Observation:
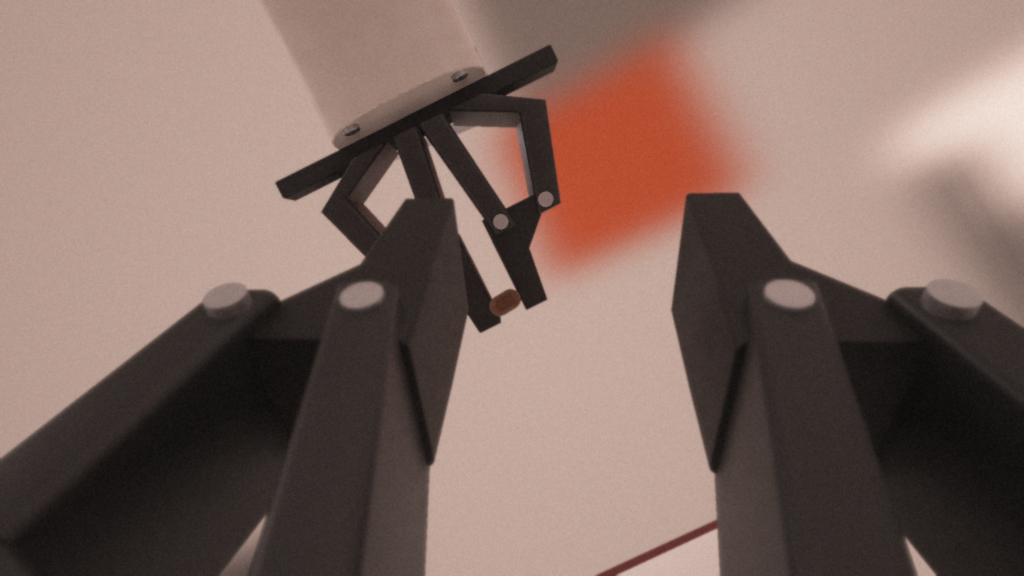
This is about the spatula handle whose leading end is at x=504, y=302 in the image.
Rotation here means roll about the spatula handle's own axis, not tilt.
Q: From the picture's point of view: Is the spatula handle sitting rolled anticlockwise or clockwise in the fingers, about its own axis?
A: Anticlockwise
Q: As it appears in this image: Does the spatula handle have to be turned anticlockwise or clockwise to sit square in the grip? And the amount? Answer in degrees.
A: 5° clockwise
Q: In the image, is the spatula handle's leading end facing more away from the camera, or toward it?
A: Toward
